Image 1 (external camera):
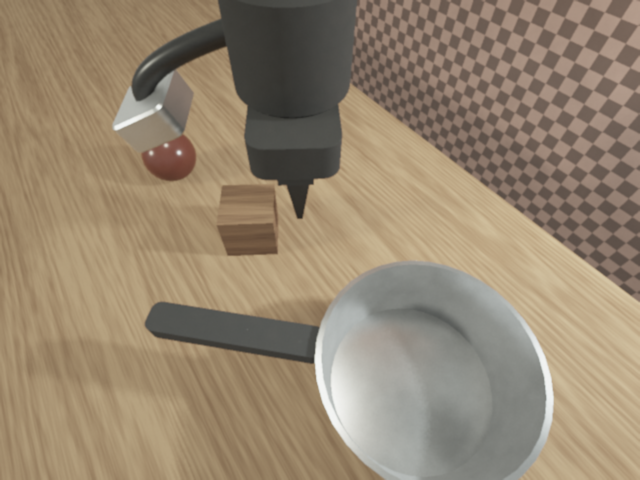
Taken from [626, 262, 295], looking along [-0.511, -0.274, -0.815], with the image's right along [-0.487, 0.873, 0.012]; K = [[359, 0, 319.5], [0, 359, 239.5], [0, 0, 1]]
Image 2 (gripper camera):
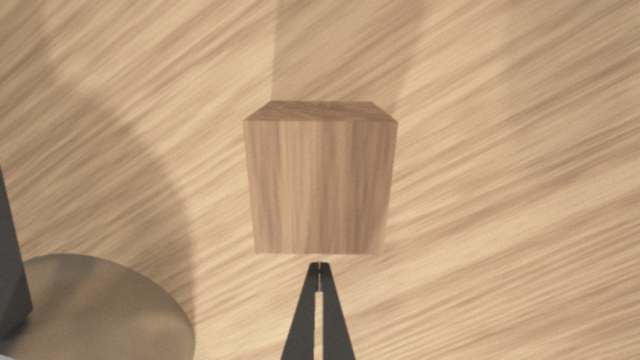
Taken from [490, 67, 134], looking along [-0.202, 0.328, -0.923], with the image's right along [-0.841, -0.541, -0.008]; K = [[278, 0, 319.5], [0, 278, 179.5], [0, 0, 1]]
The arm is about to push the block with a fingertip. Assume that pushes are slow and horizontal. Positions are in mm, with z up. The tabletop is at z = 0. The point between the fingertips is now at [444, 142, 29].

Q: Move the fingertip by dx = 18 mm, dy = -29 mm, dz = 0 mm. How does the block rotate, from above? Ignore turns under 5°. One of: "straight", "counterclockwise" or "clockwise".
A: straight

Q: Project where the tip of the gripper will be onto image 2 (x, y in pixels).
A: [320, 200]

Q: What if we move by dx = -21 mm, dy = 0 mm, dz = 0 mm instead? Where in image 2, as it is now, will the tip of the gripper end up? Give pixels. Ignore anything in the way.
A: [356, 285]

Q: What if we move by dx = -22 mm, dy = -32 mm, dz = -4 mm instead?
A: [397, 235]
